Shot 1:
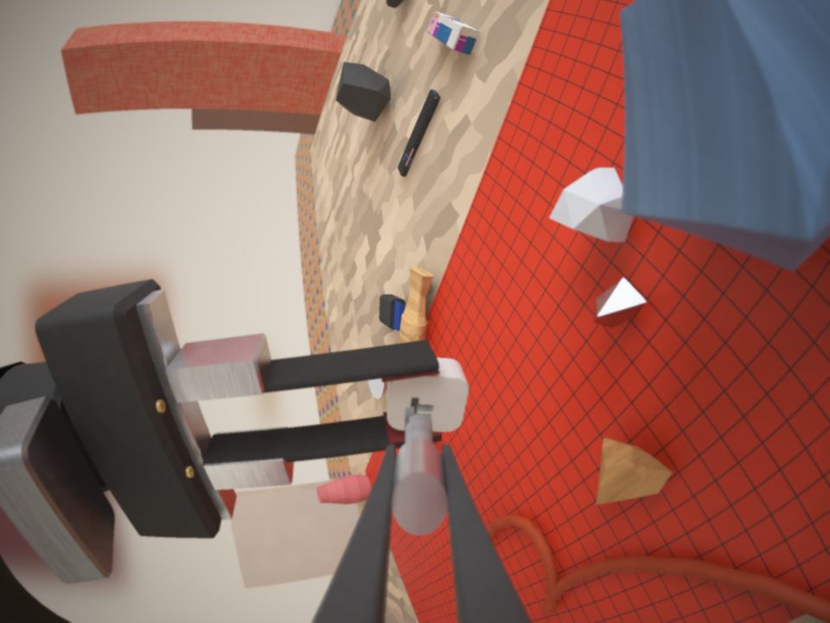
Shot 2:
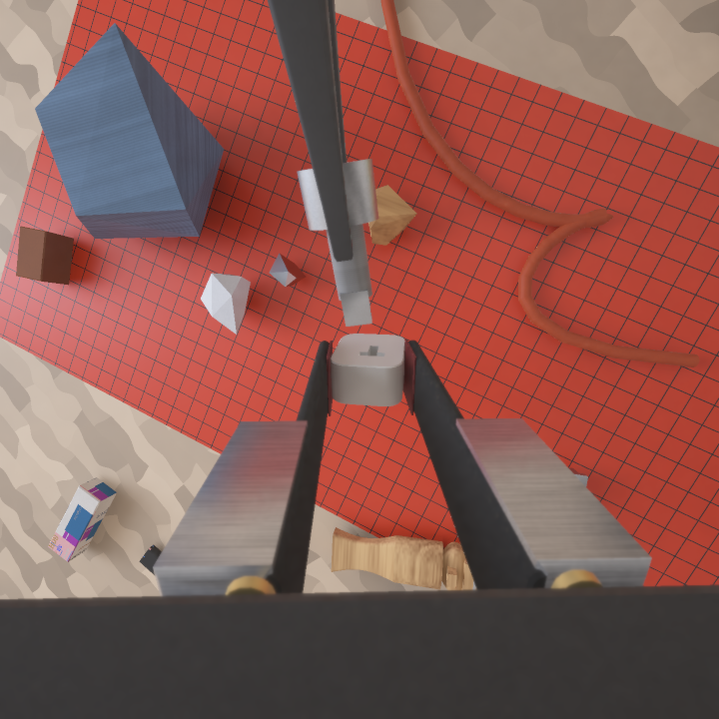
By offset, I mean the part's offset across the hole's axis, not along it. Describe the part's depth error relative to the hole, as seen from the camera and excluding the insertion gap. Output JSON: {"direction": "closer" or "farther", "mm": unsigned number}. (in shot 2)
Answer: {"direction": "closer", "mm": 2.5}
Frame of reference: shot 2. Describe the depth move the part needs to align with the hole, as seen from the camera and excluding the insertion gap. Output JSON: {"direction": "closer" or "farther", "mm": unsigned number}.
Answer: {"direction": "farther", "mm": 2.5}
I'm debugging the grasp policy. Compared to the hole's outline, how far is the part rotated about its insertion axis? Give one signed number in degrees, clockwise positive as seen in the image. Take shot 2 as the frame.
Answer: -7°
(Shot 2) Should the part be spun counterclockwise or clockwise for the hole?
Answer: Clockwise
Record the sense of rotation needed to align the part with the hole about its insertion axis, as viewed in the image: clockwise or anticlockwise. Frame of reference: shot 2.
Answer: clockwise
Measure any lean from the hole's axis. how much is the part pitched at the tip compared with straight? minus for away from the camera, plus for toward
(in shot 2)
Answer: -5°
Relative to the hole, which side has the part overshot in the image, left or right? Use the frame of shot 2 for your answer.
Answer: Left
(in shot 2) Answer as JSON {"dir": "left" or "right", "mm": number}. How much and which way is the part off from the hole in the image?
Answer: {"dir": "left", "mm": 4.9}
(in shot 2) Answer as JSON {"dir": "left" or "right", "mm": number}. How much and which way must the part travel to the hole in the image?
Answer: {"dir": "right", "mm": 4.9}
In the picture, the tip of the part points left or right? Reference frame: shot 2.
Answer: right
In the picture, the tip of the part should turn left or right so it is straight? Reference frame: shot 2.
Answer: left
